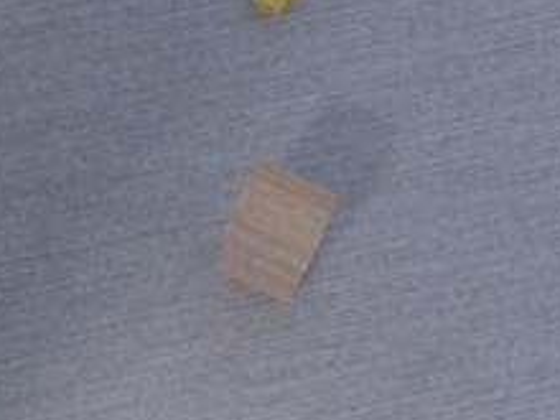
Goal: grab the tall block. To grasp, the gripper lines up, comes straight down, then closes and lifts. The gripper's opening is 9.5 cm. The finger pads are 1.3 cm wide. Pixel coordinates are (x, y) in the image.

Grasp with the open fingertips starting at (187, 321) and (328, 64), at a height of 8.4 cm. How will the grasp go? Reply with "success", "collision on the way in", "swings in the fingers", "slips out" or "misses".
misses
